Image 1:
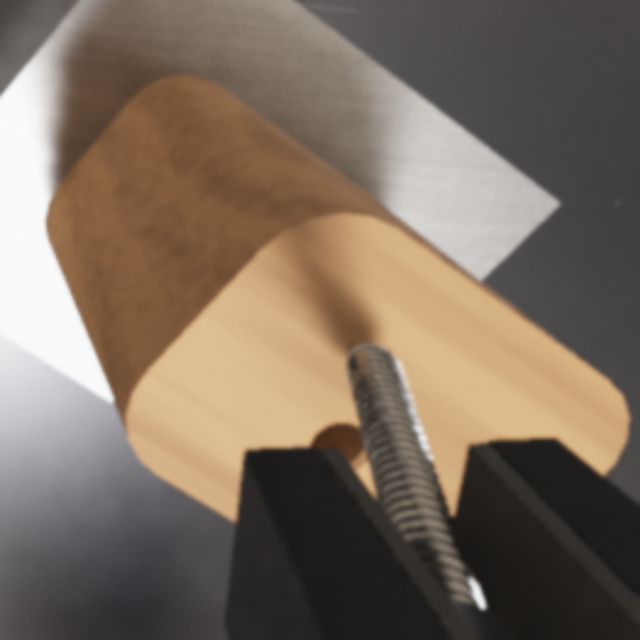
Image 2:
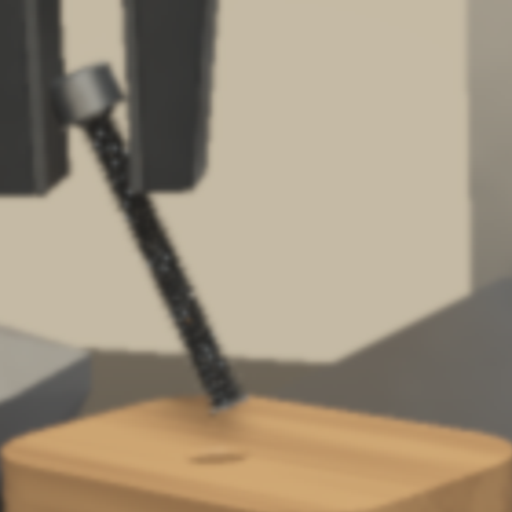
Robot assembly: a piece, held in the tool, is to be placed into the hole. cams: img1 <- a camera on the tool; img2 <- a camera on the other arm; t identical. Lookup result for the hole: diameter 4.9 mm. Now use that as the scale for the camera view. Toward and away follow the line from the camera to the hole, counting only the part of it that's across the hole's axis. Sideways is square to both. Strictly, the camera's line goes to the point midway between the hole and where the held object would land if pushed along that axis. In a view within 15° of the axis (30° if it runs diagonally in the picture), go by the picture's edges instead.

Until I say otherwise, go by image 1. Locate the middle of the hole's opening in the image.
(340, 449)

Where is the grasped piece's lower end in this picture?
(371, 364)

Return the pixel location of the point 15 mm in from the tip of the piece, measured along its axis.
(406, 484)

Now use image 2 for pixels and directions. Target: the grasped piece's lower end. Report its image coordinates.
(230, 407)

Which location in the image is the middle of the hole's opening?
(216, 455)

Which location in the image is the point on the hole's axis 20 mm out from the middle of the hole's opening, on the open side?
(206, 217)

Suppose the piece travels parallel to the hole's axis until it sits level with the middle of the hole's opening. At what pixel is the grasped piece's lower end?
(231, 427)

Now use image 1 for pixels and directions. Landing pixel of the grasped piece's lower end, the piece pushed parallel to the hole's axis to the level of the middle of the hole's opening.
(359, 350)

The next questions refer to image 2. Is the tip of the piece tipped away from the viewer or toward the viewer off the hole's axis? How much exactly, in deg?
9° toward

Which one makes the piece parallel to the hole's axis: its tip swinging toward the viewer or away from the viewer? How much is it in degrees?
9° away

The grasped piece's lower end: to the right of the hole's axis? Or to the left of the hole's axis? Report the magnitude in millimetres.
1.4 mm right

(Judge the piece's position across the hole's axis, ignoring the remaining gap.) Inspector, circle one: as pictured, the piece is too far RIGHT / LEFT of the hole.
Right

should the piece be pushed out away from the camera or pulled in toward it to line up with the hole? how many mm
pulled in toward the camera, 9.9 mm

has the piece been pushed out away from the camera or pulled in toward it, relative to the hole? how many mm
pushed out away from the camera, 9.9 mm

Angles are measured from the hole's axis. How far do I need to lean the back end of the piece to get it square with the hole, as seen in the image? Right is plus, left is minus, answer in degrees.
22°

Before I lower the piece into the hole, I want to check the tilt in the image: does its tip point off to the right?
Yes

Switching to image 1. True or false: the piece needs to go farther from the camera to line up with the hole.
True
